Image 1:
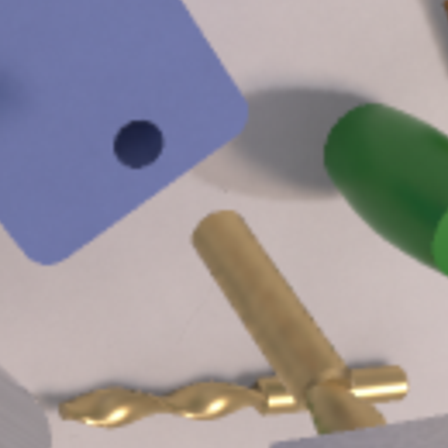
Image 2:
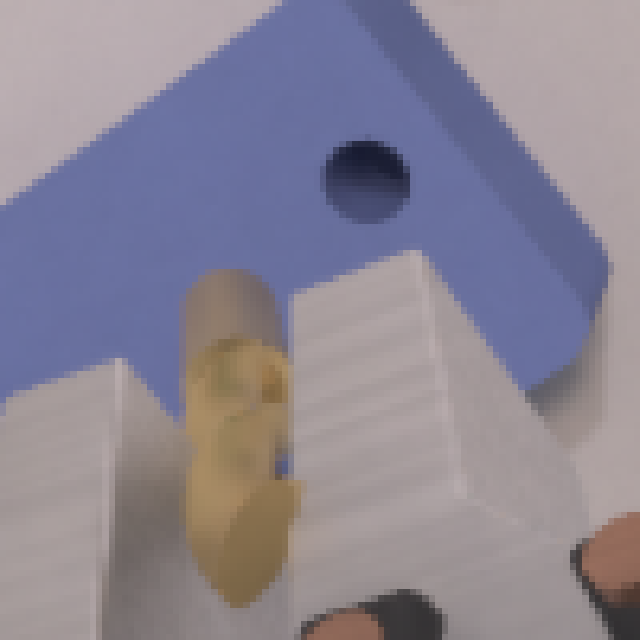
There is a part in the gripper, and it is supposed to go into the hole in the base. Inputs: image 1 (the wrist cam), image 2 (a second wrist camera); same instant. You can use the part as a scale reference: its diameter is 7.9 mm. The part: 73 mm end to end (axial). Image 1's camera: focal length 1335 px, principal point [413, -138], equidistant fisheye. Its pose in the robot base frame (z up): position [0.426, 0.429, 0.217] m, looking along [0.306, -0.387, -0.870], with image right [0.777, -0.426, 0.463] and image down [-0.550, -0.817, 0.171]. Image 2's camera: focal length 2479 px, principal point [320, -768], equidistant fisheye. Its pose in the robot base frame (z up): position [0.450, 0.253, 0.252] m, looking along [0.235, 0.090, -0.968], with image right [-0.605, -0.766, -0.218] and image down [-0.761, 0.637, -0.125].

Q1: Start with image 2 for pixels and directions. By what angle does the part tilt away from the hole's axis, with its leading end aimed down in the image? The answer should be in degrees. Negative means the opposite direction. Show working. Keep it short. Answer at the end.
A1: Leading end at [229, 312]
50 mm back along its center line: [246, 450]
If it were straight, that would be at [29, 533]
The difference has a component of 92.4 px up in the image
At about 14.3 px/mm, that's 92.4 / 14.3 = 6.5 mm
Its back end leans asin(6.5 / 50) = 7° that way, so its leading end points down in the image
=> 7
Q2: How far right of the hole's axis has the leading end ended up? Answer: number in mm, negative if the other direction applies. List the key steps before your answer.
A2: Leading end at [229, 312], hole at [366, 181]
Gap along the axis ≈ 40.3 mm
Pushed straight in, it lands at [335, 193]
Its miss has a component of 31.2 px left
Scale that way ≈ 10.14 px/mm
Offset = 31.2 / 10.14 = 3.1 mm
=> -3.1
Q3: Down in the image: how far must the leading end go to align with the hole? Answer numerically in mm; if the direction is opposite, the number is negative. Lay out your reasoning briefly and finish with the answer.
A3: Leading end at [229, 312], hole at [366, 181]
Gap along the axis ≈ 40.3 mm
Pushed straight in, it lands at [335, 193]
Its miss has a component of 13.0 px down in the image
Scale that way ≈ 9.77 px/mm
Offset = 13.0 / 9.77 = 1.3 mm
=> -1.3
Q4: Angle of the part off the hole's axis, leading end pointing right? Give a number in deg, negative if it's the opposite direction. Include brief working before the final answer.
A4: Leading end at [229, 312]
50 mm back along its center line: [246, 450]
If it were straight, that would be at [29, 533]
The difference has a component of 209.4 px right
At about 15.48 px/mm, that's 209.4 / 15.48 = 13.5 mm
Its back end leans asin(13.5 / 50) = 16° that way, so its leading end points left
=> -16
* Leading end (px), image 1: [215, 228]
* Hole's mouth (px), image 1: [138, 144]
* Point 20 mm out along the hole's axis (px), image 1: [176, 191]
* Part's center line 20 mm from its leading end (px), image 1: [281, 326]
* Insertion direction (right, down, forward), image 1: [-0.46, -0.17, 0.87]
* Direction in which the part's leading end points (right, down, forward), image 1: [-0.51, -0.44, 0.74]
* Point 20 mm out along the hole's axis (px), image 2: [321, 235]
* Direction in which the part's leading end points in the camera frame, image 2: [-0.06, 0.26, 0.97]
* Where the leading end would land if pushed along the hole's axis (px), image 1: [132, 126]
